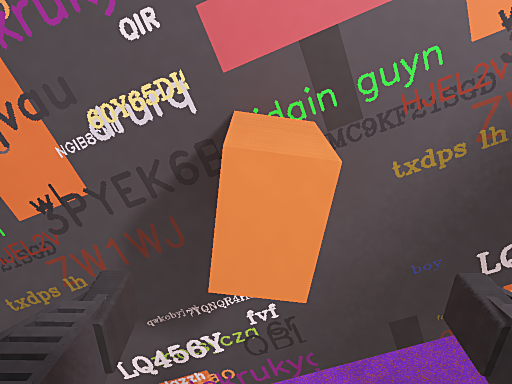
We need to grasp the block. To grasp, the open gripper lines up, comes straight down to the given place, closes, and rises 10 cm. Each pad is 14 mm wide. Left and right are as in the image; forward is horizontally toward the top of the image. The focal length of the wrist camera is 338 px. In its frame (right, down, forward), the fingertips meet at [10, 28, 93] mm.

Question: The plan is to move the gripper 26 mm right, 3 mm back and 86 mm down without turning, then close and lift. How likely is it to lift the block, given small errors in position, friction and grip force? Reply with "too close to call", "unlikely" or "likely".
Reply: unlikely

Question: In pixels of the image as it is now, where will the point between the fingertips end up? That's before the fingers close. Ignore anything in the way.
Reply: [326, 183]
